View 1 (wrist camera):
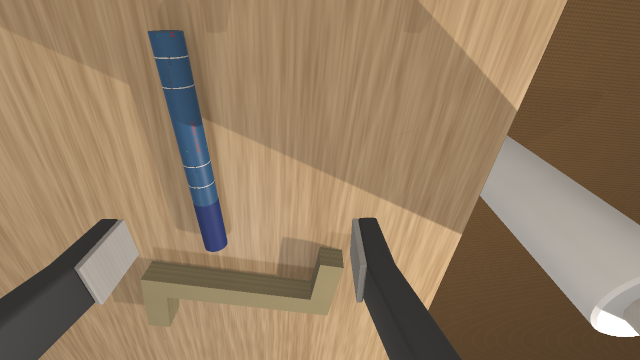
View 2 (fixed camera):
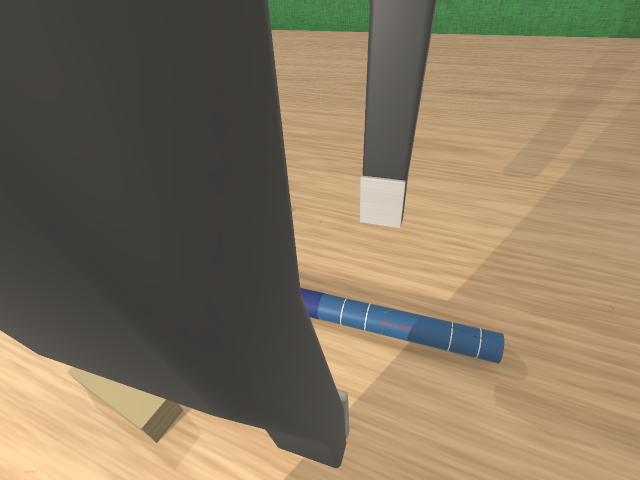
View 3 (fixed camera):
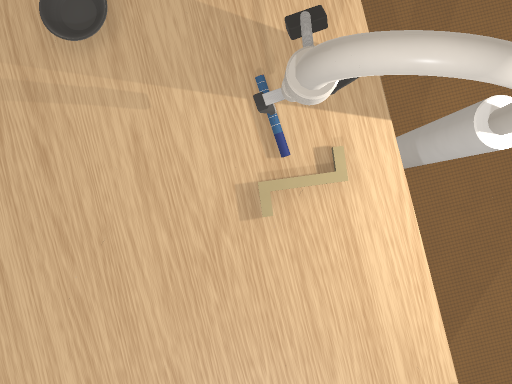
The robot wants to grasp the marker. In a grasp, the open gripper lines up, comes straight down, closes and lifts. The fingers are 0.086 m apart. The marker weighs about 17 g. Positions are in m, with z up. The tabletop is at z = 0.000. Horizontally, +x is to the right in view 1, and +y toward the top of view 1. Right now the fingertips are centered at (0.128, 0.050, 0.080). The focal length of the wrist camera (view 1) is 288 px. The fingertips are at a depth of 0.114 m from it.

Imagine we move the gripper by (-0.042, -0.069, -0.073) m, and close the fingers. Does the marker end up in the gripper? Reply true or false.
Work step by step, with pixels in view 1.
Open fingertips: (160, 240) and (278, 239)
Their height above the table: 0.008 m
Way in: clear.
The fingers overlap it by 0.008 m from their tips.
Width at the pads: 0.015 m
Once gripped, the pads press on it about 5° from head-on.
Weight: about 17 g
Center of mass: (196, 159), 0.065 m horizontally from the middle of where it's gripped
The pads can hold that.
Answer: true

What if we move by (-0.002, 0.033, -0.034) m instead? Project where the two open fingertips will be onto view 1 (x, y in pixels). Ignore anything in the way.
(143, 125) and (341, 125)

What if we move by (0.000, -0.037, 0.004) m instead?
(154, 305) and (347, 304)
